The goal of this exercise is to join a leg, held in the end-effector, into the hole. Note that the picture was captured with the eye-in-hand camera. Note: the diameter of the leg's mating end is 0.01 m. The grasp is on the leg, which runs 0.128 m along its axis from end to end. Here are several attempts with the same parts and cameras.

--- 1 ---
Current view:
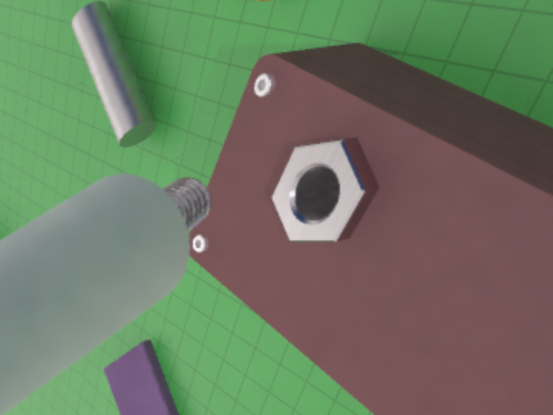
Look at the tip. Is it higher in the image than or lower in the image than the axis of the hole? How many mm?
higher, 3.4 mm
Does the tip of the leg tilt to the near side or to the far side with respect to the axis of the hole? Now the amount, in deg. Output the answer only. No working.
far side, 17.9°
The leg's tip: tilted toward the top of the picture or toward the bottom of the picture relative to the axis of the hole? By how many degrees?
up, 14.1°
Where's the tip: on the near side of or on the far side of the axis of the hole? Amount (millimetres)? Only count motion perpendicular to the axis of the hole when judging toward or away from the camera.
far side, 2.2 mm
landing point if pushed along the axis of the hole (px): [304, 178]

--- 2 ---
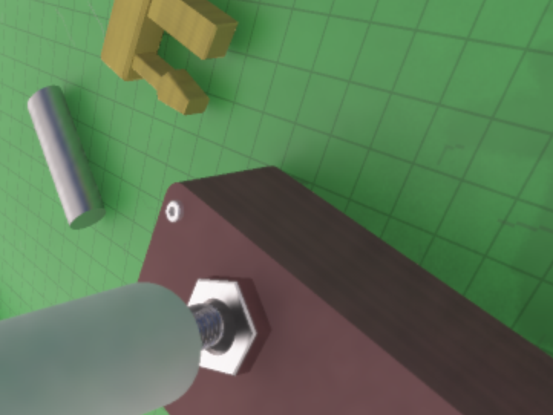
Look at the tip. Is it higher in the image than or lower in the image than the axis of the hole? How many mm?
higher, 0.8 mm
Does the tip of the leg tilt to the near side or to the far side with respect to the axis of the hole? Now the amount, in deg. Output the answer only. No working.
far side, 20.3°
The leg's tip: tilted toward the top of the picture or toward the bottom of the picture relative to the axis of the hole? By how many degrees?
up, 3.5°
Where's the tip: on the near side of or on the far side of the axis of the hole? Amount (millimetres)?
far side, 1.3 mm
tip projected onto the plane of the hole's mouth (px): [210, 324]

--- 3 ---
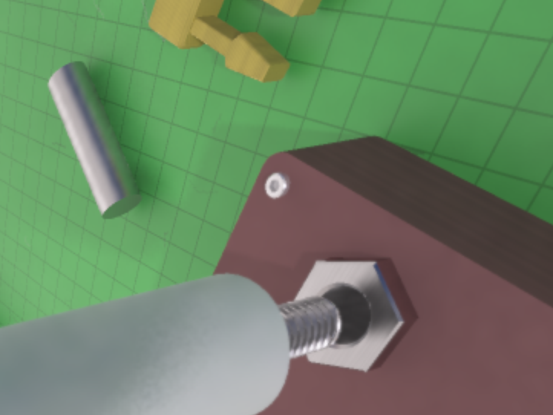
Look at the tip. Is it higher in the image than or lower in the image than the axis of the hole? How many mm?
lower, 0.1 mm
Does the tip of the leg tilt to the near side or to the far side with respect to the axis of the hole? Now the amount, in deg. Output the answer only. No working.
far side, 0.2°
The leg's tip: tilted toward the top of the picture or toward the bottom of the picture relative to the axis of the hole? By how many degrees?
down, 0.7°
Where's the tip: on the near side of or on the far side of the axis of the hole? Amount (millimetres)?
near side, 0.1 mm
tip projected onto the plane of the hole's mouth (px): [339, 316]

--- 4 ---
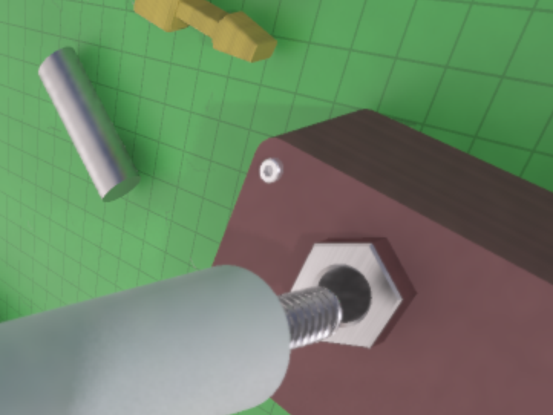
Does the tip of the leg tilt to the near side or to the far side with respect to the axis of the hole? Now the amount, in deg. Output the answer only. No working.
far side, 2.5°
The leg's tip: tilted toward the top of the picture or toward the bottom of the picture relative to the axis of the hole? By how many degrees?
down, 4.9°
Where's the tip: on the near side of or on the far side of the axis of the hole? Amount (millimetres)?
near side, 3.5 mm
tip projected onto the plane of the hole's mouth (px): [359, 296]

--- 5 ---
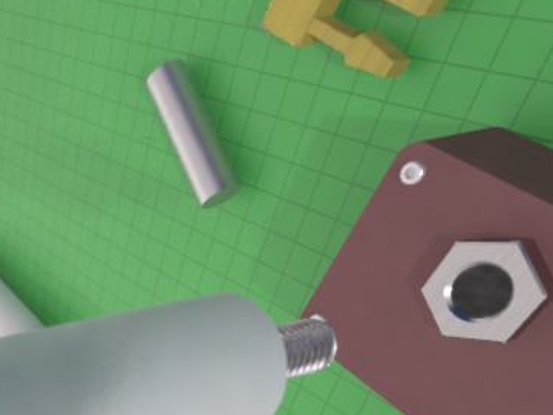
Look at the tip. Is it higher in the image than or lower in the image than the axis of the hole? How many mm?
lower, 0.4 mm
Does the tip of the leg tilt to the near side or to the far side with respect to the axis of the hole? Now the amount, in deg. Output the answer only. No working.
far side, 1.5°
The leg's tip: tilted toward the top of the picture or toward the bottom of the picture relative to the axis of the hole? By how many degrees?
down, 3.1°
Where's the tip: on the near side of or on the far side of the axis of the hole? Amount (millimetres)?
far side, 1.9 mm
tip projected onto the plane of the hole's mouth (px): [468, 297]

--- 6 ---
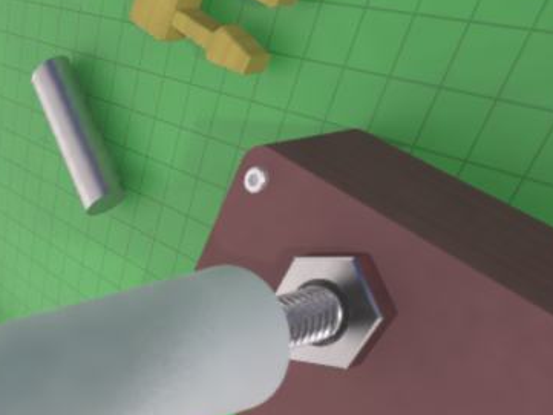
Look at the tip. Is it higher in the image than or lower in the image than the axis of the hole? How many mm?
0.0 mm
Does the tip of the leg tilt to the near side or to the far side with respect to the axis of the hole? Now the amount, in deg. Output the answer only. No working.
0.0°
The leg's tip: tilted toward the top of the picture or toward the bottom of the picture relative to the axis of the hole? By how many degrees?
0.0°
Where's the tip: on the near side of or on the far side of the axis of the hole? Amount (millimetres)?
0.0 mm
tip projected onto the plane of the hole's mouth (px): [318, 313]

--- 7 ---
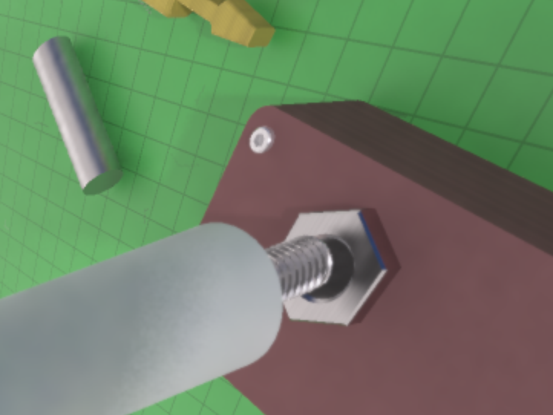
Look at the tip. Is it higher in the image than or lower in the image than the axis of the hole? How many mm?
higher, 1.6 mm
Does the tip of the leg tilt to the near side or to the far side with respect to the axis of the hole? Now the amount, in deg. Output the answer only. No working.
near side, 2.0°
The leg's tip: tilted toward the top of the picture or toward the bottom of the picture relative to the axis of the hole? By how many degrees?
up, 8.4°
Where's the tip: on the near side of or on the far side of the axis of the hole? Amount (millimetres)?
near side, 0.3 mm
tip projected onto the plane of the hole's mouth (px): [322, 260]

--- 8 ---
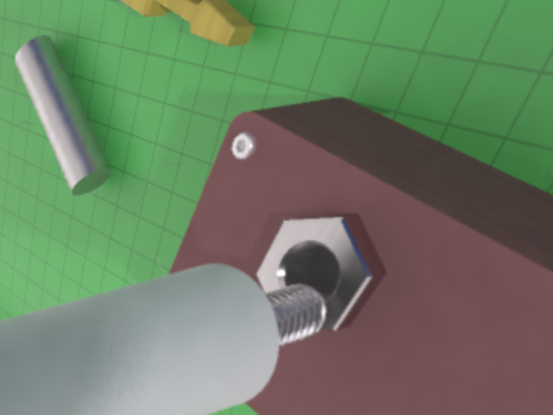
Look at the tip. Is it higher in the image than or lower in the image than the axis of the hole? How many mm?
lower, 5.8 mm
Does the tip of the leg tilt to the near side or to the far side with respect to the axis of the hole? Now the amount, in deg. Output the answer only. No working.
0.0°
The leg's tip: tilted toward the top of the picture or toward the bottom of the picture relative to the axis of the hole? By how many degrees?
0.0°
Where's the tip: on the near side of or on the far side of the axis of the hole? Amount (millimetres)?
far side, 1.8 mm
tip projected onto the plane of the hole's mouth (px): [306, 309]
